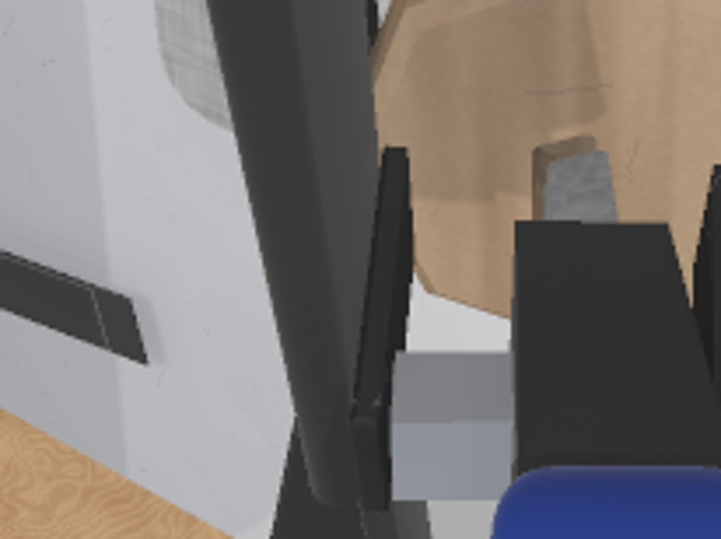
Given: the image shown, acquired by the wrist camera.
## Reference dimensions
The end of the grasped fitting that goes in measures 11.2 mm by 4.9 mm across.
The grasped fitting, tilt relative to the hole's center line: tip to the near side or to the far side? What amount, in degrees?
0°
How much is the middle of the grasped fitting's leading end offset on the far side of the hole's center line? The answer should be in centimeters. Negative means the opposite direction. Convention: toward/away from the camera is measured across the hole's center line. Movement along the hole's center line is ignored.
-0.37
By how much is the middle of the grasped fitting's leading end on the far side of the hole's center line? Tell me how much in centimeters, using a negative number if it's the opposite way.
-0.37
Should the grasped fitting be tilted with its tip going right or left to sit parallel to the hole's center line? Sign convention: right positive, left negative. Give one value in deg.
+5
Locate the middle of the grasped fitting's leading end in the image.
(573, 204)
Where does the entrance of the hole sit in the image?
(564, 192)
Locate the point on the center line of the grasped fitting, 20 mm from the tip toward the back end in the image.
(592, 368)
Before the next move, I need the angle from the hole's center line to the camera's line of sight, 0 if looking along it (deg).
35
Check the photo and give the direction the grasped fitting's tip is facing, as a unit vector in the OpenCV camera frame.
[-0.06, -0.61, 0.79]
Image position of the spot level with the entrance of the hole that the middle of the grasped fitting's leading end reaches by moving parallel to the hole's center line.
(575, 156)
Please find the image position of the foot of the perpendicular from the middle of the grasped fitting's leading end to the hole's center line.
(562, 240)
